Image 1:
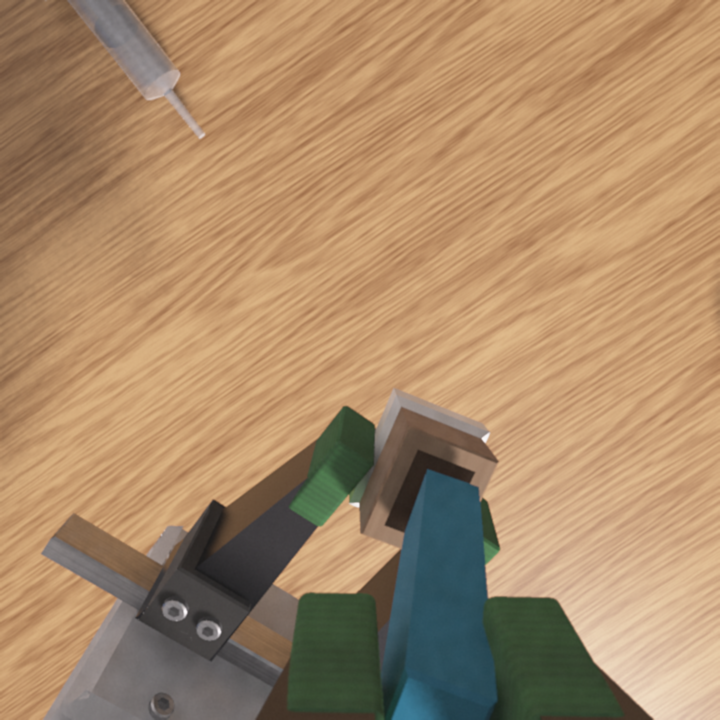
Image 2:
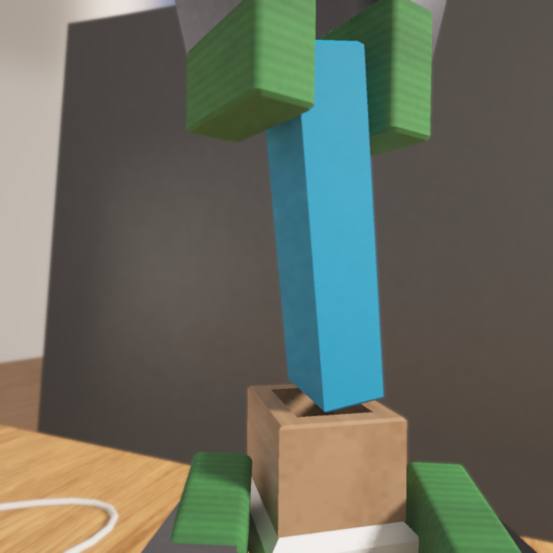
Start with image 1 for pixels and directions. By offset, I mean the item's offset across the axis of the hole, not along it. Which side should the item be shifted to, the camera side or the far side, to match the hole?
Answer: The camera side, 1.9 mm.

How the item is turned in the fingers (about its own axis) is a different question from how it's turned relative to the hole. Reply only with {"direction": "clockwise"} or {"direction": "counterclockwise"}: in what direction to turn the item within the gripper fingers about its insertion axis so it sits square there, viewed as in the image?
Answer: {"direction": "counterclockwise"}

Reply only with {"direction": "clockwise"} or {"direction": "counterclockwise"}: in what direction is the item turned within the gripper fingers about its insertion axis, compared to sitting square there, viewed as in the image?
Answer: {"direction": "clockwise"}

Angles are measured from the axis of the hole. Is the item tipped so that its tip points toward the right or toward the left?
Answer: Its tip points toward the right.

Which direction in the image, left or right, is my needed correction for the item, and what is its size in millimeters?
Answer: Left, 1.2 mm

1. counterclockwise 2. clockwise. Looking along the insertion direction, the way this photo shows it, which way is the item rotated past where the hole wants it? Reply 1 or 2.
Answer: 1

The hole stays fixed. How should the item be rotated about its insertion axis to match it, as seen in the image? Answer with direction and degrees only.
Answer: clockwise 6 degrees
